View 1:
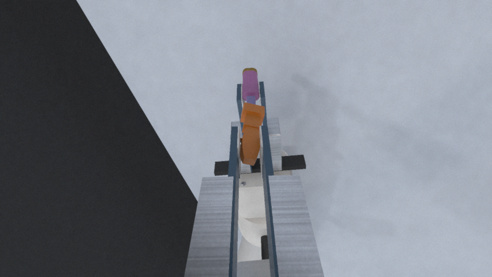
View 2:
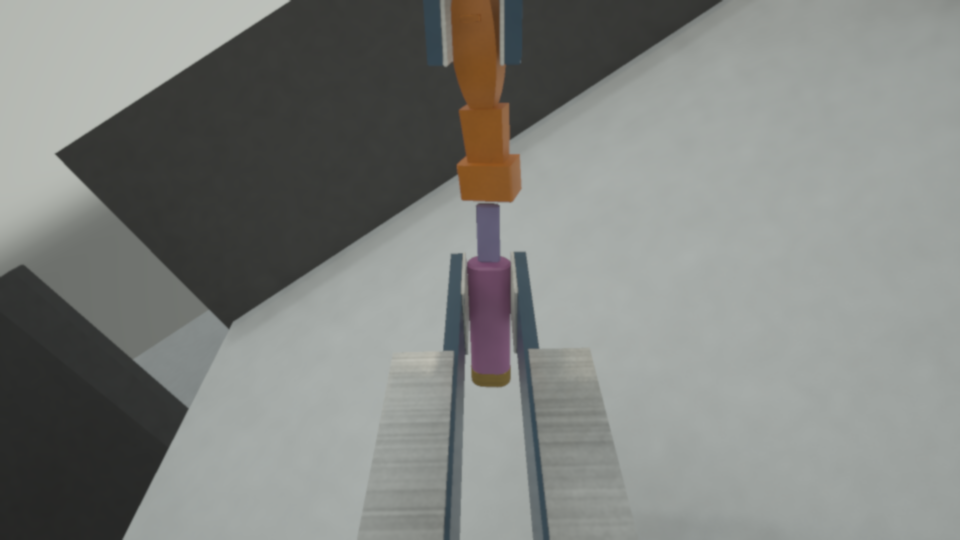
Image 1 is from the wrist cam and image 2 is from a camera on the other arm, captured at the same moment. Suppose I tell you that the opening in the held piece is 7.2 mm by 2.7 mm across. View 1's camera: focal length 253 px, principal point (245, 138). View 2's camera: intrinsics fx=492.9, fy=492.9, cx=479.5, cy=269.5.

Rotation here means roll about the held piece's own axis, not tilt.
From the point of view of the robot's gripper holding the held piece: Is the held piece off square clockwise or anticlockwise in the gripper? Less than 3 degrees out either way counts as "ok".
Clockwise
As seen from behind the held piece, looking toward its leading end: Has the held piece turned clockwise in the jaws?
Yes
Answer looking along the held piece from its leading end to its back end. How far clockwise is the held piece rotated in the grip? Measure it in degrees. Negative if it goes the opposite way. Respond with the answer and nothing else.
-13.8
